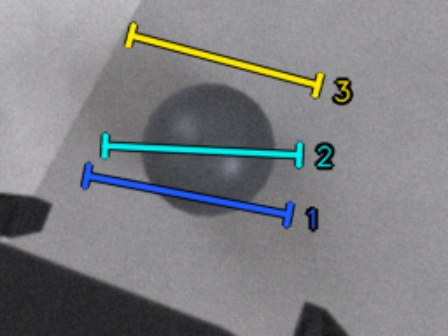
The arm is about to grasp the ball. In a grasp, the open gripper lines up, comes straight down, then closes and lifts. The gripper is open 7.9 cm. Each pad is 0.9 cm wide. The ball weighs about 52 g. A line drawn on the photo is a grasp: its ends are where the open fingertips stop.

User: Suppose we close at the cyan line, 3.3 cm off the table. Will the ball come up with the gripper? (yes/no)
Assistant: yes
